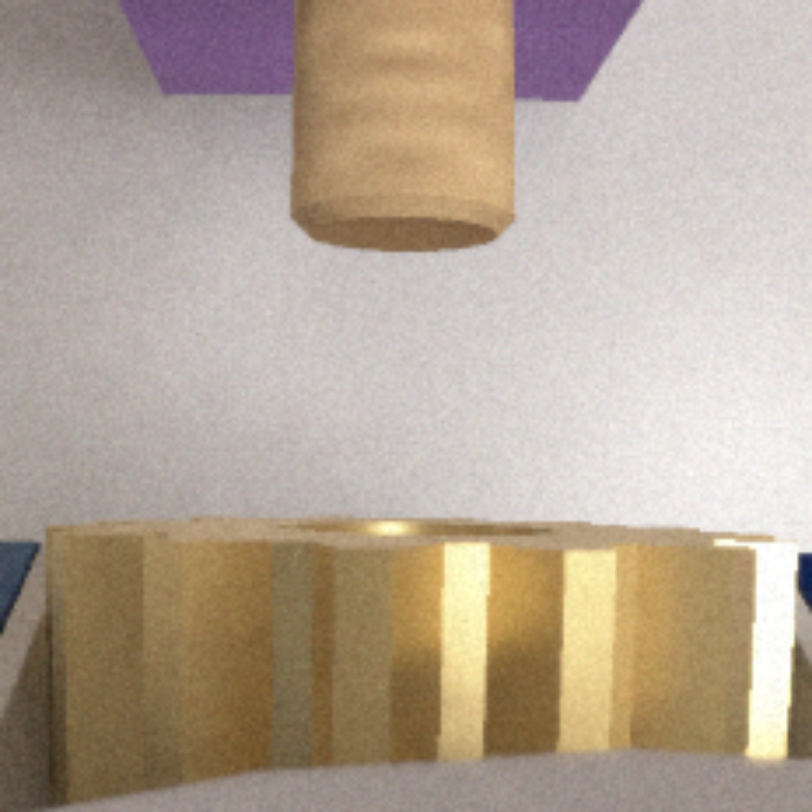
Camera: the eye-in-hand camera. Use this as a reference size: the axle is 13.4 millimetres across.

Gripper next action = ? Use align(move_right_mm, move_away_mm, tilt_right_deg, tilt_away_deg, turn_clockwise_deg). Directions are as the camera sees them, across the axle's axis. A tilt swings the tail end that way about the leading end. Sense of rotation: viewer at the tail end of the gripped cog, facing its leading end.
align(-1.3, -1.3, 0, 0, 0)
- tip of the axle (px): [402, 235]
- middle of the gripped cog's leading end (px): [420, 528]
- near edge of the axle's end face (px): [402, 216]
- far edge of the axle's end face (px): [403, 251]
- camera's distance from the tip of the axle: 7.6 cm
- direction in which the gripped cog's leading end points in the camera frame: [0.01, -1.00, -0.09]
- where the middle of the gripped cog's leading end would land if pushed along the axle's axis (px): [423, 239]
